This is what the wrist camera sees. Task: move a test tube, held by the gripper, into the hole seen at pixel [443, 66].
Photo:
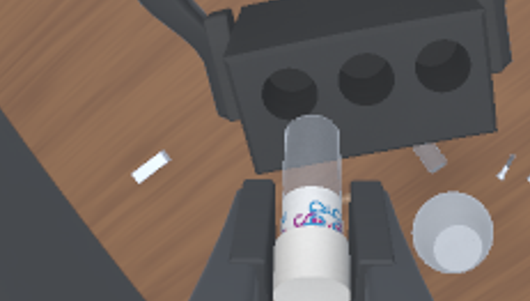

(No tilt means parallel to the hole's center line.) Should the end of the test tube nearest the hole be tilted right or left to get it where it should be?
left
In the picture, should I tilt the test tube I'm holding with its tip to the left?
Yes
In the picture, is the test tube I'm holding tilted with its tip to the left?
No
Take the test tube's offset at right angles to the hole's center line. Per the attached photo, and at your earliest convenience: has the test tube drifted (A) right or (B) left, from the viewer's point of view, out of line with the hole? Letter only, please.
B
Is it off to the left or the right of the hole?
left
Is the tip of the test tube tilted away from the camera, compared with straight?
No
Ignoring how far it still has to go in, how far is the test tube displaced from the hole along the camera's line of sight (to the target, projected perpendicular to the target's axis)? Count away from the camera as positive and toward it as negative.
+3.5 mm
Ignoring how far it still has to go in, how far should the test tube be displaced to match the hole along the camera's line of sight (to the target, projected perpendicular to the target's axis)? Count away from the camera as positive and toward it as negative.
-3.5 mm
